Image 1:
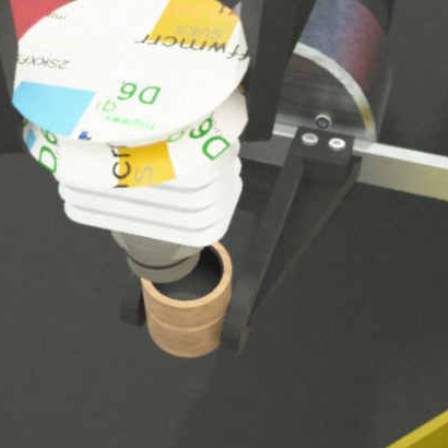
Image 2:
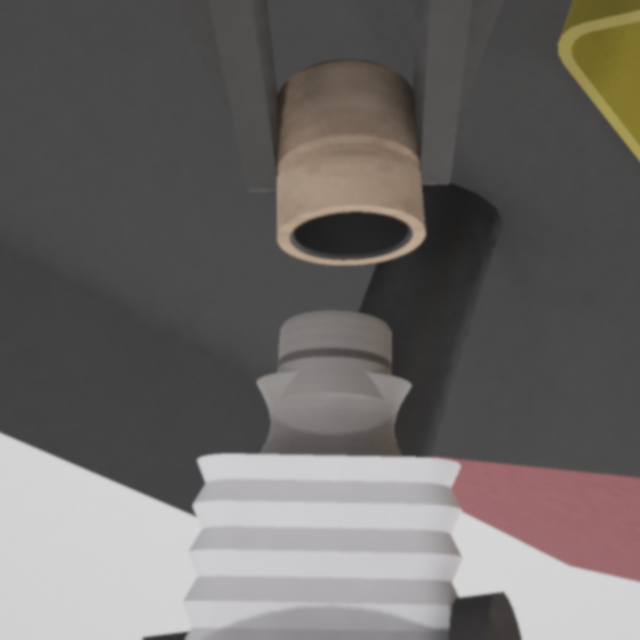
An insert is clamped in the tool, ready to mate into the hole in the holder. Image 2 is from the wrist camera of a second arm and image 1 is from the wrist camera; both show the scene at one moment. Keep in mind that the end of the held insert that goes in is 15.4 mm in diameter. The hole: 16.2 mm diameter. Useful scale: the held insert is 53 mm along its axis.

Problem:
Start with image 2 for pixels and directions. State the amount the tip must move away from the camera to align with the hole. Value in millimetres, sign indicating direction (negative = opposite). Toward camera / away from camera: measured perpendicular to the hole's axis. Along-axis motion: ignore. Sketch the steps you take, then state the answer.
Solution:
Image 2: tip at [336, 328], hole at [351, 237]
Image 1: tip at [164, 254], hole at [185, 268]
Let g be the gap along the axis, d the offset away from image 2's camera, and s the offset to the right in image 2
s ≈ -2.6 mm
In image 2 it looks 12.6 mm out along the axis: 0.92 g + 0.4 d = 12.6
In image 1 it looks 3.1 mm out along the axis: 0.56 g - 0.77 d - 0.31 s = 3.1
Solving: g = 11.4 mm, d = 5.3 mm
Final answer: -5.3
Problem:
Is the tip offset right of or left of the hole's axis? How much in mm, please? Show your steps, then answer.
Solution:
Tip at [336, 328], hole at [351, 237]
Gap along the axis ≈ 11.4 mm
Pushed straight in, it lands at [334, 252]
Its miss has a component of 18.0 px left
Scale that way ≈ 7.03 px/mm
Offset = 18.0 / 7.03 = 2.6 mm
Final answer: Left, 2.6 mm
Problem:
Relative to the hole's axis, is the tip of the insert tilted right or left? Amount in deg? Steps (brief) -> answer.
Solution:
Tip at [336, 328]
30 mm back along its center line: [327, 562]
If it were straight, that would be at [343, 562]
The difference has a component of 16.4 px left
At about 8.12 px/mm, that's 16.4 / 8.12 = 2.0 mm
Its back end leans asin(2.0 / 30) = 4° that way, so its tip points right
Final answer: Right, 4 deg
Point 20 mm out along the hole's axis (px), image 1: [182, 212]
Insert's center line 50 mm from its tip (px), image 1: [129, 68]
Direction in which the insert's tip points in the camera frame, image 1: [0.13, 0.68, 0.72]
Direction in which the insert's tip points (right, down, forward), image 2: [0.02, -0.89, 0.46]
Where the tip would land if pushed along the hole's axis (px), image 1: [167, 284]
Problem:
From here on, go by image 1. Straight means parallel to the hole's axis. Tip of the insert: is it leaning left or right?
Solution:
Right.
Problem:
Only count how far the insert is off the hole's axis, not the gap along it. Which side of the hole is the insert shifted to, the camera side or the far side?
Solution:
The camera side, 3.9 mm.
